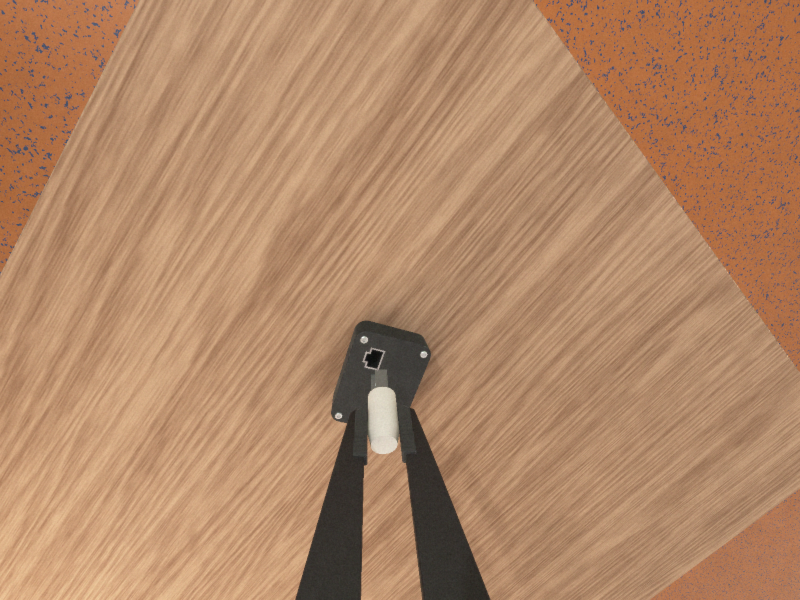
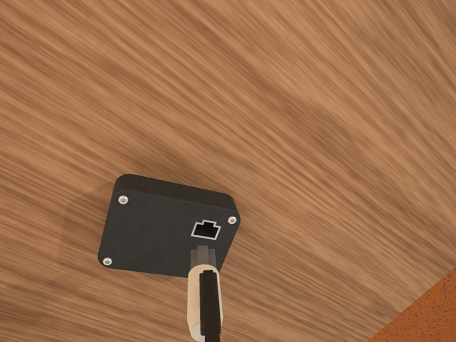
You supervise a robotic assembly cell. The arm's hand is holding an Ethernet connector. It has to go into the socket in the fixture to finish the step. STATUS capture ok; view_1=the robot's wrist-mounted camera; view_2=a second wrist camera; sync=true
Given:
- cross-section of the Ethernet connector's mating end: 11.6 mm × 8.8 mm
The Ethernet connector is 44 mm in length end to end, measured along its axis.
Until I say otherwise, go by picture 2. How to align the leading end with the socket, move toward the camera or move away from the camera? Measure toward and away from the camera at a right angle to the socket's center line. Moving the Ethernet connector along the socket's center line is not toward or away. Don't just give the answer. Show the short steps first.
Picture 2: leading end at (202, 254), socket at (206, 231)
Picture 1: leading end at (380, 377), socket at (374, 359)
Let g be the gap along the axis, d the offset away from picture 2's camera, and s the offset to the right in picture 2
s ≈ -3.8 mm
In picture 2 it looks 10.6 mm out along the axis: 0.61 g + 0.79 d + 0.01 s = 10.6
In picture 1 it looks 2.4 mm across the axis (right is positive): 1.0 d - 0.07 s = 2.4
Solving: g = 14.7 mm, d = 2.1 mm
Final answer: toward

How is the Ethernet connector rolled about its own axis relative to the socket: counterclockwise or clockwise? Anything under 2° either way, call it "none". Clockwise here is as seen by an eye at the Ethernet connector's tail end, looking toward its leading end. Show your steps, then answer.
Across its leading end, its midline runs from (190, 254) to (214, 253)
Matched to the socket, that would run from (191, 251) to (214, 256)
So it's rolled about 18° counterclockwise
Final answer: counterclockwise

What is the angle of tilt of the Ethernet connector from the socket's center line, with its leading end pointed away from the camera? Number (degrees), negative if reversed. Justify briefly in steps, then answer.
Leading end at (202, 254)
10 mm back along its center line: (203, 268)
If it were straight, that would be at (205, 268)
The difference has a component of 0.8 px toward the camera
At about 1.61 px/mm, that's 0.8 / 1.61 = 0.5 mm
Its tail end leans asin(0.5 / 10) = 3° that way, so its leading end points away from the camera
Final answer: 3

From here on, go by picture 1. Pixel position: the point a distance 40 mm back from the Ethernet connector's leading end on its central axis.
(383, 436)

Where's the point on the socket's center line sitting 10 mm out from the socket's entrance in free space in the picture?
(375, 368)

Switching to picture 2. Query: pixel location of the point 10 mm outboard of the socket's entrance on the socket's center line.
(208, 243)

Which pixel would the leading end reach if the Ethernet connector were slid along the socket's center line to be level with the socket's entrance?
(199, 235)

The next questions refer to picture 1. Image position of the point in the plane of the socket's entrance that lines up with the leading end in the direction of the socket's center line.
(379, 363)

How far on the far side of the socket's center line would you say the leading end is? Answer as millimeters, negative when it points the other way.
3.7

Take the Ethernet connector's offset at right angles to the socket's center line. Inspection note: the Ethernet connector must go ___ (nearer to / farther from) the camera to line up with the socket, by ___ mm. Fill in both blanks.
Nearer to, 3.7 mm
